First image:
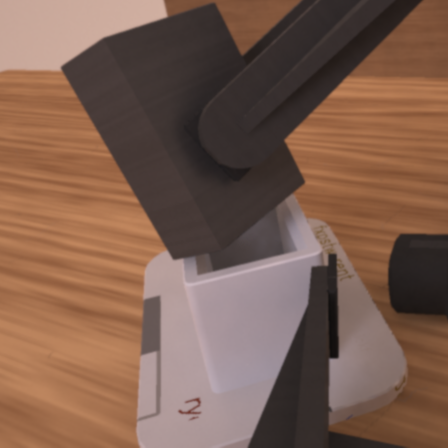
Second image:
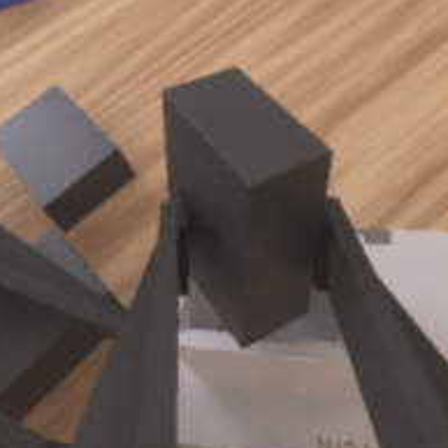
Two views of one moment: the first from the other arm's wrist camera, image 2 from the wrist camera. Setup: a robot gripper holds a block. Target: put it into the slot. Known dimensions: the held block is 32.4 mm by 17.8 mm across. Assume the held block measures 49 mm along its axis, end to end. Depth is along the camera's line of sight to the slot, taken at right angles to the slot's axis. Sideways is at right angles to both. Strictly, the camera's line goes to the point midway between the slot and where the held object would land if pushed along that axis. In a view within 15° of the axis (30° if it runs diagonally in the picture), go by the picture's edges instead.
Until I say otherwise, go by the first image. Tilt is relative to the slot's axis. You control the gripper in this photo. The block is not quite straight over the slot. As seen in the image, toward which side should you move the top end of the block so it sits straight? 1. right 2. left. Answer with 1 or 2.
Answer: 1

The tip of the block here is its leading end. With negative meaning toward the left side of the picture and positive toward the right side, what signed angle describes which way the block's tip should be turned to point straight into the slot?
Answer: -16°

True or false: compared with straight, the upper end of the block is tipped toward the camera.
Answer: False

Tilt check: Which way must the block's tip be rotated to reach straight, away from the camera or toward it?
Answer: The tip must be rotated 12° away from the camera.

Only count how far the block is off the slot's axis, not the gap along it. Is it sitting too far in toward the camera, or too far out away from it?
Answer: Too far in toward the camera
